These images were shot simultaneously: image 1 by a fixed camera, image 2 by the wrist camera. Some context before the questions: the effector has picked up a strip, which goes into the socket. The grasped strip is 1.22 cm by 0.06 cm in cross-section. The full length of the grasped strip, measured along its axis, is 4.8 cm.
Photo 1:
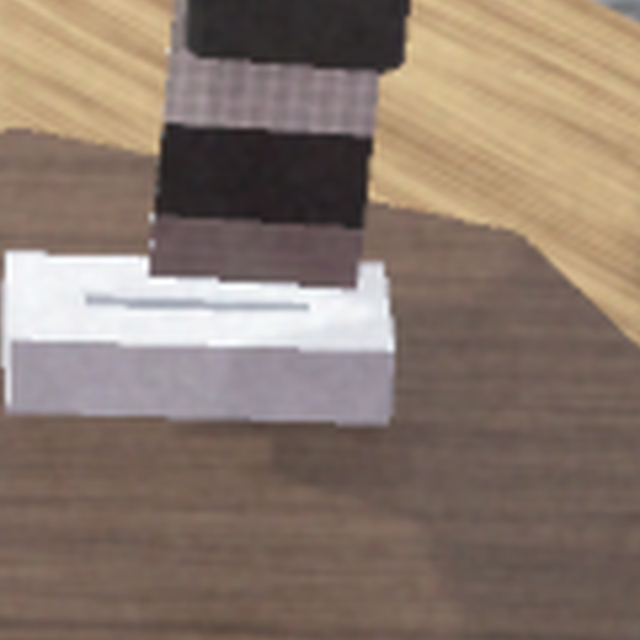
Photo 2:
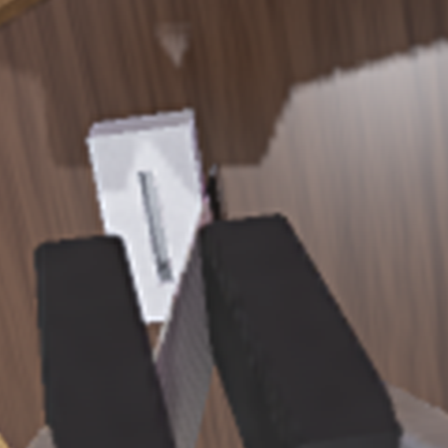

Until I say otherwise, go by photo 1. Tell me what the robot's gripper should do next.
Tilt the strip's tail end 2° left and 3° to the near side, pivoting on its tip. Move the strip 3 mm left and 8 mm to the far side. Then guide it straight in.
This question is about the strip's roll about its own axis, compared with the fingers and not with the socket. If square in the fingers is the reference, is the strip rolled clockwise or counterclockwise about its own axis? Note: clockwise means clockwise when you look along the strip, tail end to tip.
Counterclockwise
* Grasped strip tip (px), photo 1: (252, 281)
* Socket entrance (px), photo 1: (197, 301)
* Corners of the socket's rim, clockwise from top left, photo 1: (86, 292), (308, 298), (310, 311), (86, 304)
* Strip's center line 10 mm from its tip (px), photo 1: (268, 128)
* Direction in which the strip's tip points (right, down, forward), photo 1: [-0.01, 0.92, 0.40]
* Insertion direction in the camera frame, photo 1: [0.04, 0.90, 0.44]
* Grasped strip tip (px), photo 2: (224, 218)
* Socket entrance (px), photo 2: (155, 228)
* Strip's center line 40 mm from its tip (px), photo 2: (174, 408)
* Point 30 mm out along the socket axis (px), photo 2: (124, 362)
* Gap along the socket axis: 6 mm
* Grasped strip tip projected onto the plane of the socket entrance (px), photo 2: (227, 197)
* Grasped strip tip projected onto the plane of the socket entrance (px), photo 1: (247, 368)
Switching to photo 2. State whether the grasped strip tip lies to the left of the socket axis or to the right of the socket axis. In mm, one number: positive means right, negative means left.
7
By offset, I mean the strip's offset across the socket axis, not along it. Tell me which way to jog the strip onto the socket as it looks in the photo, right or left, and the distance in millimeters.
Left, 7 millimeters
